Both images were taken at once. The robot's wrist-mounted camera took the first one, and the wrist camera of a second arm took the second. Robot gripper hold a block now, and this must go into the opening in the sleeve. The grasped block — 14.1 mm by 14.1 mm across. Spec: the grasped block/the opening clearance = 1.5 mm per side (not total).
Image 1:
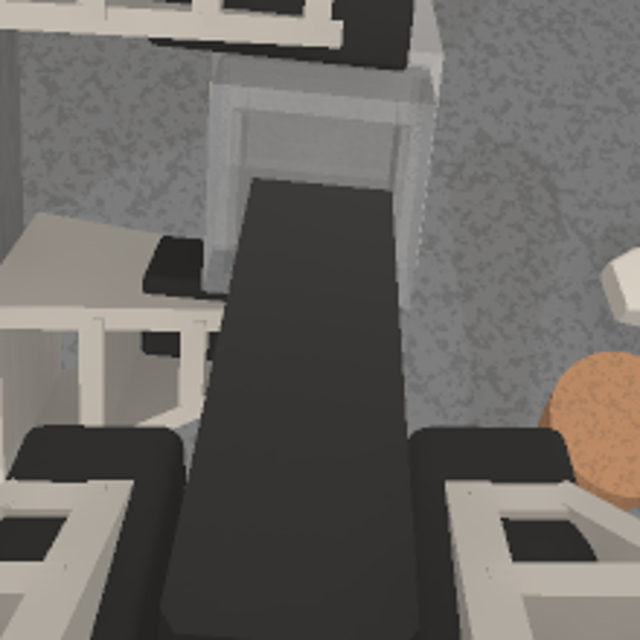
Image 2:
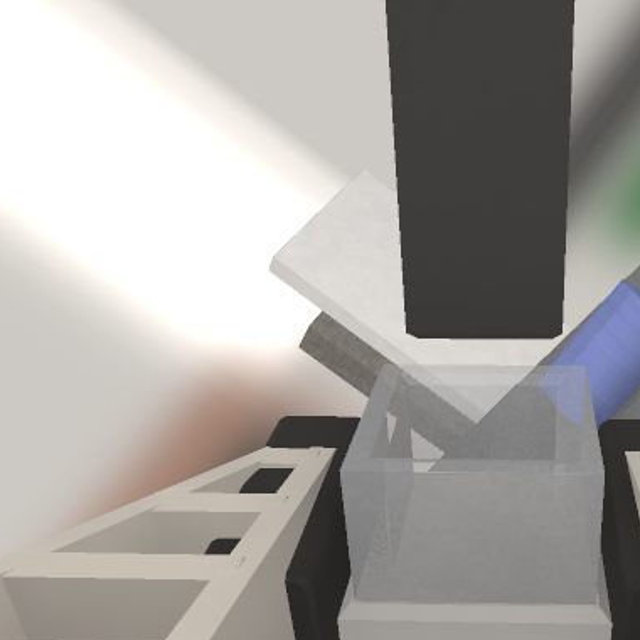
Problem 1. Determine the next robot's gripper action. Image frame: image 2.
It's lined up and straight, so slide it straight in.
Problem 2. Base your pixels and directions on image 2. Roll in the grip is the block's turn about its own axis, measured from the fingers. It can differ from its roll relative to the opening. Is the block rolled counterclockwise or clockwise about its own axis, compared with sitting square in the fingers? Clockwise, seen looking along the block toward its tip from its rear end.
clockwise
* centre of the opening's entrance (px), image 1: (315, 201)
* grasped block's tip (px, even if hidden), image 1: (316, 245)
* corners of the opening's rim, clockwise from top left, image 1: (241, 117), (401, 133), (384, 279), (233, 266)
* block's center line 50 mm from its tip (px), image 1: (296, 512)
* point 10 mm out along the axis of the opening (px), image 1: (312, 234)
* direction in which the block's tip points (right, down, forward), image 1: [0.00, -0.48, 0.88]
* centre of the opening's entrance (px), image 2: (478, 411)
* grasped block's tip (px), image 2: (487, 315)
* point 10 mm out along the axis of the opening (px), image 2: (476, 321)
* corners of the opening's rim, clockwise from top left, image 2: (407, 376), (557, 377), (565, 454), (383, 452)
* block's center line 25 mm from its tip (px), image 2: (484, 34)
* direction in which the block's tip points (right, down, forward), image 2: [0.01, 0.89, 0.45]
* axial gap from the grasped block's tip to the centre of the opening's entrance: 10.3 mm
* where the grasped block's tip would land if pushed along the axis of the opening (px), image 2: (488, 409)
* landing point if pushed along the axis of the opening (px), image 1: (319, 210)
